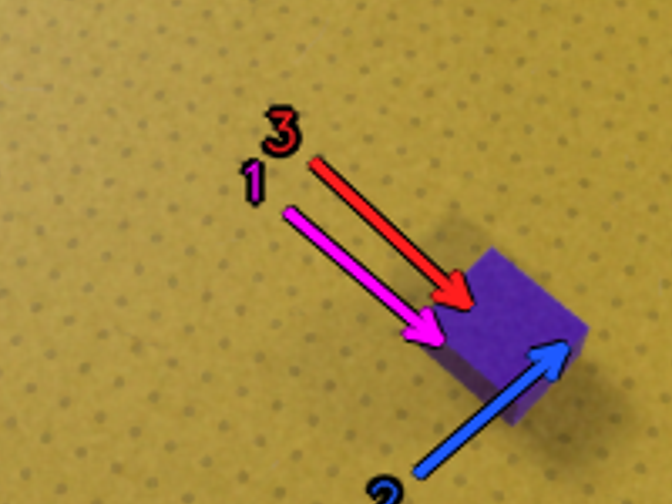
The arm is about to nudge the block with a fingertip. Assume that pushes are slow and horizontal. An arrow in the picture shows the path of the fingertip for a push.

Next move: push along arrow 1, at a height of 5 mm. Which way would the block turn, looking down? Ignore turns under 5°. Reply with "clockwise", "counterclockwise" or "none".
counterclockwise
